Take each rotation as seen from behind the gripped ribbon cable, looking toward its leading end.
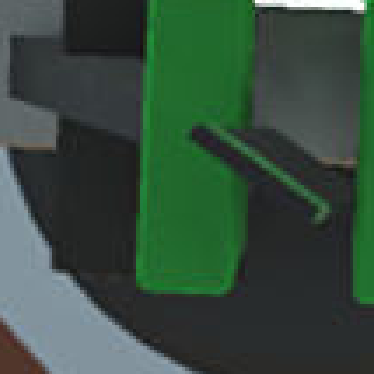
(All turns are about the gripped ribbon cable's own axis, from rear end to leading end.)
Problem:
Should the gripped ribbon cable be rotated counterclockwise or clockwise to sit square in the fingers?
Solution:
Clockwise
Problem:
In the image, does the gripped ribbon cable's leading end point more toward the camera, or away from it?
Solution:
Toward
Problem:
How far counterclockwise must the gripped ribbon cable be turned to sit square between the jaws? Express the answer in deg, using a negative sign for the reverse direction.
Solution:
-32.1
